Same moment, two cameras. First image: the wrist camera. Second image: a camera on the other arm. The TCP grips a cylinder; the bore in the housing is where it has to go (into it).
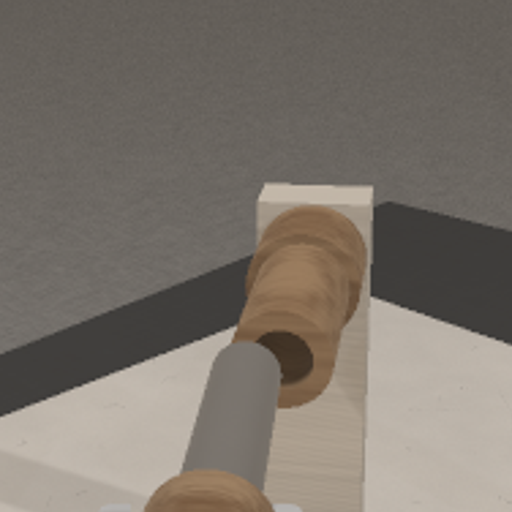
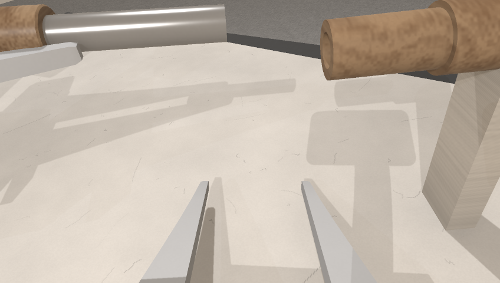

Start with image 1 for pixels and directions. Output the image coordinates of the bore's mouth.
(281,360)
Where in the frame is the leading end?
(245,374)
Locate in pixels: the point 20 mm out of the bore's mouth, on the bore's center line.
(265,412)
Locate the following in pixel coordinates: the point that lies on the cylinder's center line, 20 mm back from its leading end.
(233,428)
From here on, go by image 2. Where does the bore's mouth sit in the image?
(326,50)
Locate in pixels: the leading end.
(225,23)
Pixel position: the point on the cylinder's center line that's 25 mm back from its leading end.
(139,28)
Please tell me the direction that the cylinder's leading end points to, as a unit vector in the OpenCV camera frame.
[0.99, -0.09, 0.07]
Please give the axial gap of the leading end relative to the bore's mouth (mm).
30.0
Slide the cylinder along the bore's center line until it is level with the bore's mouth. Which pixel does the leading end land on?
(326,12)
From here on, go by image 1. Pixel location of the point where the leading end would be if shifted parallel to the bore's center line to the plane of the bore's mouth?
(271,299)
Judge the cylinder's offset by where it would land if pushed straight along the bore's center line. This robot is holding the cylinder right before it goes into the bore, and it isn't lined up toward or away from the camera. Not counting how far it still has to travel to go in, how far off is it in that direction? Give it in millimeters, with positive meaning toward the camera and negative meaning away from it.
+10.4 mm
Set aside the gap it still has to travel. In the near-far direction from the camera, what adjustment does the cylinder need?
Move it farther from the camera.
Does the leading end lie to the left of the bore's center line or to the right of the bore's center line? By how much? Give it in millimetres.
4.7 mm left
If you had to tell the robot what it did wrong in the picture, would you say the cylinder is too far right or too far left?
I'd say it's too far left.
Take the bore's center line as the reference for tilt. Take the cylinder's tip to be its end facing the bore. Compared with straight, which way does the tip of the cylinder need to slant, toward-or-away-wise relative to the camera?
Toward the camera
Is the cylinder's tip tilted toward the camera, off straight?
No.
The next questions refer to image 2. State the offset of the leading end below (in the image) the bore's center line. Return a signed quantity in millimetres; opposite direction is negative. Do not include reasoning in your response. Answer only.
-11.1
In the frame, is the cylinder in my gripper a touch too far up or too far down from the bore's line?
up
